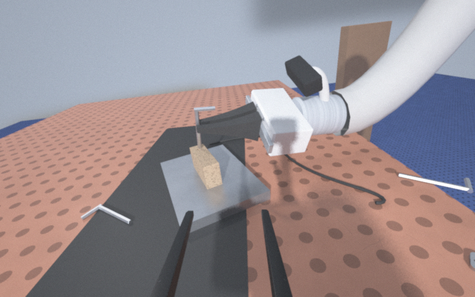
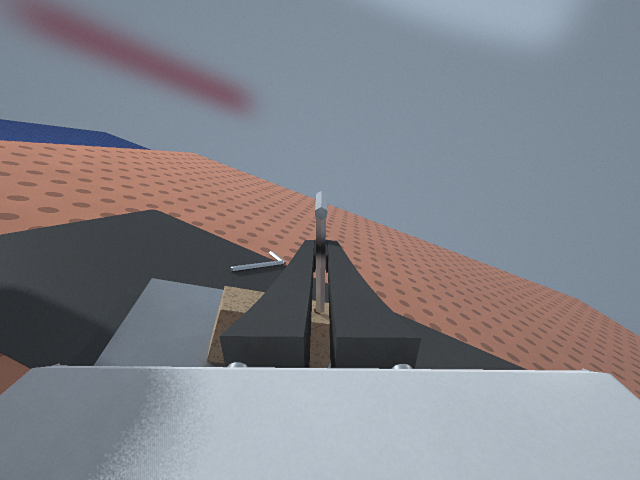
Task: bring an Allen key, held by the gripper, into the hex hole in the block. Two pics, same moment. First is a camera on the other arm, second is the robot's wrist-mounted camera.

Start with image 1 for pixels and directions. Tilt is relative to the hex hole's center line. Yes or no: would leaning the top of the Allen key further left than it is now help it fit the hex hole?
yes
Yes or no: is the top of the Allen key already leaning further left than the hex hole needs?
no
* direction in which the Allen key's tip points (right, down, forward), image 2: [-0.01, 0.91, 0.41]
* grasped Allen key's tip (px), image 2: (320, 310)
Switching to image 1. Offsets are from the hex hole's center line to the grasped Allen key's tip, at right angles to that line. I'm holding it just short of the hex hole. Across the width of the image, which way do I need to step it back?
To the left.
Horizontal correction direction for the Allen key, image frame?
left
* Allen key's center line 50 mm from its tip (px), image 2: (320, 235)
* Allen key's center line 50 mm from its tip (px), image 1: (197, 122)
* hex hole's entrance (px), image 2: (318, 311)
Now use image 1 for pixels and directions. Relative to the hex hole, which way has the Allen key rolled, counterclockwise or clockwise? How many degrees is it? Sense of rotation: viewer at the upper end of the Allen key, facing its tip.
Can't tell exactly from this view: probably between 28° clockwise and 14° counterclockwise. I'd look again from closer, or from another side.
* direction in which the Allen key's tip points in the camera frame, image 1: [-0.06, 0.71, 0.70]
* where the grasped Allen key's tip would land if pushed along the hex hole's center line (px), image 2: (319, 313)
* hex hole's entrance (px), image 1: (199, 149)
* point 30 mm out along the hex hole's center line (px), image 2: (335, 269)
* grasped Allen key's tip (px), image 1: (199, 147)
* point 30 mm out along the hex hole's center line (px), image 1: (195, 131)
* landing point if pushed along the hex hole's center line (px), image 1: (200, 148)
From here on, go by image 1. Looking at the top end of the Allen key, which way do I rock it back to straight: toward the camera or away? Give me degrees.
Away from the camera, 19°
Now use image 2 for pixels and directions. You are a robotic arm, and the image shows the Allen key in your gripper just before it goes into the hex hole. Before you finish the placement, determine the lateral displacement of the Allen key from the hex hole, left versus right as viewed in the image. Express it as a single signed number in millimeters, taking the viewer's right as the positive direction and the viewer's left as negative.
+1.1 mm
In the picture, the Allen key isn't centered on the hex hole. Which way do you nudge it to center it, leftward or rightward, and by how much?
Leftward, 1.1 mm
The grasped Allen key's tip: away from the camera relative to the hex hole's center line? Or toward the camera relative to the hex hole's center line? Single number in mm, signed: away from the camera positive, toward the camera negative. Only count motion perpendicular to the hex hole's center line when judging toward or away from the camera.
-1.3
